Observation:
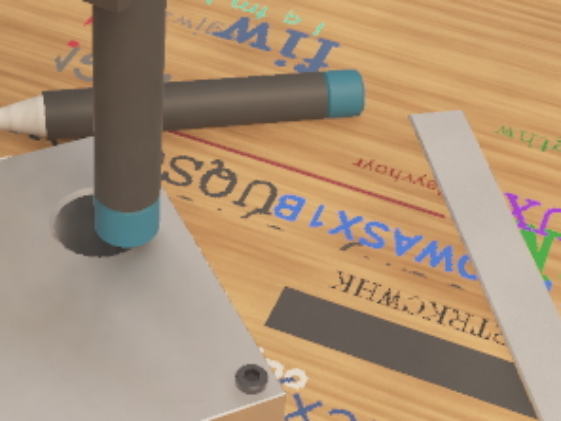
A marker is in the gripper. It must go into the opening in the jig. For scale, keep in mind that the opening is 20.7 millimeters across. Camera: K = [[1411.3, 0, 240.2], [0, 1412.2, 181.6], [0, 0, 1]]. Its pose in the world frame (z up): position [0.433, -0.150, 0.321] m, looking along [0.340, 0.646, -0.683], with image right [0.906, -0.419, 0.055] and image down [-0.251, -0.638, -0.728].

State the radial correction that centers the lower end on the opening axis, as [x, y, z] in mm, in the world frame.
[-4.7, 5.4, 0.0]
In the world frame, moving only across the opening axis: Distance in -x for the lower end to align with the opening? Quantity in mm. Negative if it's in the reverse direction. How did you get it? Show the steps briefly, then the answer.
Move right ≈ -6.3 mm, along [0.94, -0.35, 0.00]
Move away from the camera ≈ 3.4 mm, along [0.35, 0.94, 0.00]
x: -6.3 × 0.94 + 3.4 × 0.35 = -4.7 mm
So: 4.7
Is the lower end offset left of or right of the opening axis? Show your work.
Lower end at (127, 227), opening at (99, 221)
Gap along the axis ≈ 1.3 mm
Pushed straight in, it lands at (127, 231)
Its miss has a component of 27.5 px right
Scale that way ≈ 4.4 px/mm
Offset = 27.5 / 4.4 = 6.2 mm
So: Right
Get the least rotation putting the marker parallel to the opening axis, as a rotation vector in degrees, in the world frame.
[0, 0, 0]
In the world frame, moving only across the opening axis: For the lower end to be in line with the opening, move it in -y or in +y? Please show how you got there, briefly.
Move right ≈ -6.3 mm, along [0.94, -0.35, 0.00]
Move away from the camera ≈ 3.4 mm, along [0.35, 0.94, 0.00]
y: -6.3 × -0.35 + 3.4 × 0.94 = 5.4 mm
So: +y
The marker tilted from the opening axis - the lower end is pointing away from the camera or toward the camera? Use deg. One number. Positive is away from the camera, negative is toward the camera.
0
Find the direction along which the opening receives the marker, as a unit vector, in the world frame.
[0.00, 0.00, -1.00]
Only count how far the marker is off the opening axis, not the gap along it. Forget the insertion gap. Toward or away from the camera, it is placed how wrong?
Too much toward the camera
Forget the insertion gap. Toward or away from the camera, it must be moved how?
Away from the camera
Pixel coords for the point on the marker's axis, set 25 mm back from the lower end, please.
(127, 144)
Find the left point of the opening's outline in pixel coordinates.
(54, 221)
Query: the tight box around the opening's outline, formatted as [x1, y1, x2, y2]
[54, 190, 144, 253]
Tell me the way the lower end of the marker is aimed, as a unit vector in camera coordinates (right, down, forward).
[-0.06, 0.73, 0.68]
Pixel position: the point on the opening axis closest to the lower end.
(99, 217)
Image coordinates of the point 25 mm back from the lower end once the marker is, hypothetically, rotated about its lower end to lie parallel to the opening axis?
(127, 145)
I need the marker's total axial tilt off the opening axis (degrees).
1
